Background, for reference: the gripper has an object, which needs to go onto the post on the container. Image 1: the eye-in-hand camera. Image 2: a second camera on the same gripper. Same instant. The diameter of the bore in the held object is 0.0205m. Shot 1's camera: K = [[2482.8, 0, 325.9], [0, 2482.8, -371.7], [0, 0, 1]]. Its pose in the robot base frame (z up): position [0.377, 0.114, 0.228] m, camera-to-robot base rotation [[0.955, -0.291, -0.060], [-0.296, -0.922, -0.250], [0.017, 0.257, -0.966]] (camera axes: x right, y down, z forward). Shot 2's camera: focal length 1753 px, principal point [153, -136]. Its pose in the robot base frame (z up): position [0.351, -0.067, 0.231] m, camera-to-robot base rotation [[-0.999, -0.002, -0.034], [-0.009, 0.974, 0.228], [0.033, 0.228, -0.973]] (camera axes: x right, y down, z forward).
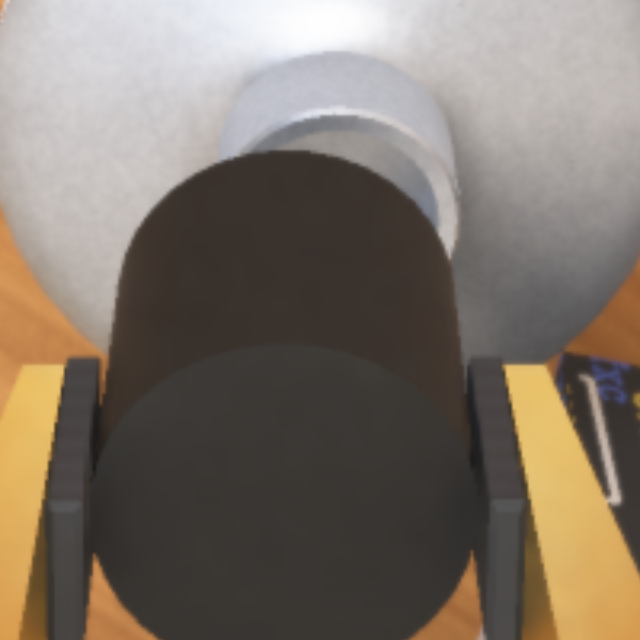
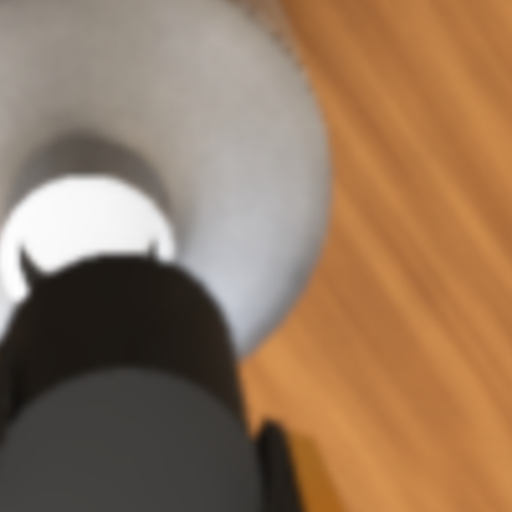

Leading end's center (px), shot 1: [286, 299]
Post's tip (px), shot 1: [337, 223]
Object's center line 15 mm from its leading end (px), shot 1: [285, 420]
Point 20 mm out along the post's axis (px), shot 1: [343, 359]
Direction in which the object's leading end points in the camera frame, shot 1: [-0.01, -0.28, 0.96]
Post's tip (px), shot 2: [87, 257]
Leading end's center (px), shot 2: [116, 359]
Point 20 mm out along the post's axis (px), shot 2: [86, 345]
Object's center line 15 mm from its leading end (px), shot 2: [121, 435]
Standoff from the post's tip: 16 mm
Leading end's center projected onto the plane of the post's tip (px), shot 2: [115, 287]
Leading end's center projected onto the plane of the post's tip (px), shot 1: [286, 194]
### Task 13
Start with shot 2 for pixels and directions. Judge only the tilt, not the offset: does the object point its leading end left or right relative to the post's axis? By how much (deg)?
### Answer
0.8° left
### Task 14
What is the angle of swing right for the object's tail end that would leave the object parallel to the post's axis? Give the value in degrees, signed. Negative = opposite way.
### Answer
-0.8
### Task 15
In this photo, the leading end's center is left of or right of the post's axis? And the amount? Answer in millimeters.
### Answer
3 mm right
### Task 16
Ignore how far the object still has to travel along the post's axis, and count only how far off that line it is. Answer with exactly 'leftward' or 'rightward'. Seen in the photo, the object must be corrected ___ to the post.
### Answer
leftward
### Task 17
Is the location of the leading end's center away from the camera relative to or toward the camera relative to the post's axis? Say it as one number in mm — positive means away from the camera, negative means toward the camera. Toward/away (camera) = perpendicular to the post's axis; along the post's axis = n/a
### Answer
4
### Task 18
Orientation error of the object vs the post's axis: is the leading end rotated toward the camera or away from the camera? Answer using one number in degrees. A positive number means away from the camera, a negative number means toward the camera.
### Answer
1.1
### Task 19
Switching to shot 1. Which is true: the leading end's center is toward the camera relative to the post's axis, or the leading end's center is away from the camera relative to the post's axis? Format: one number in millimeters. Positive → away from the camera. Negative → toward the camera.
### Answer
-3
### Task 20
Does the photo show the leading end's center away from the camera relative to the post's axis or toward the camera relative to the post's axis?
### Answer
Toward
